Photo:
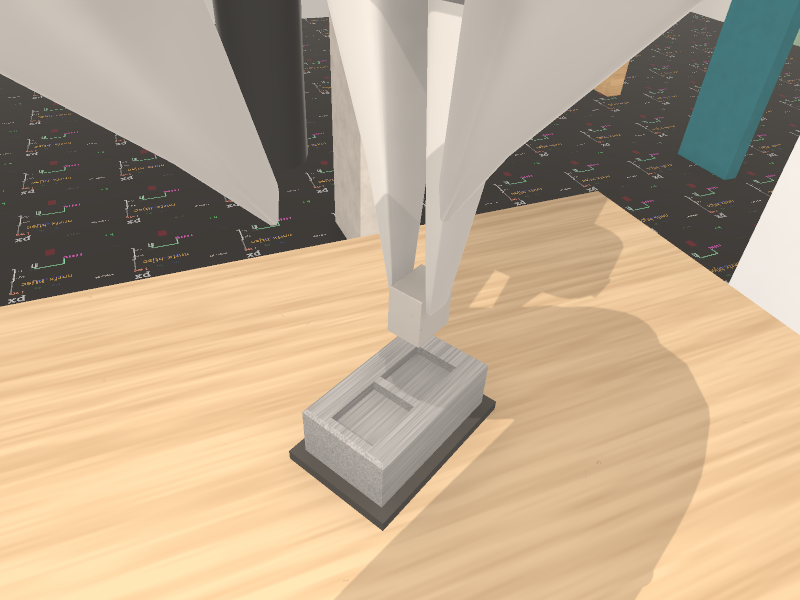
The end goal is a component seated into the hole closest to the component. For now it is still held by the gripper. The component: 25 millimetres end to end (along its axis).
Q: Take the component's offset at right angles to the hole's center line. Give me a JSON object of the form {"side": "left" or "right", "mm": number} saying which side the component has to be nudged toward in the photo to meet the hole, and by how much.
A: {"side": "right", "mm": 2.0}
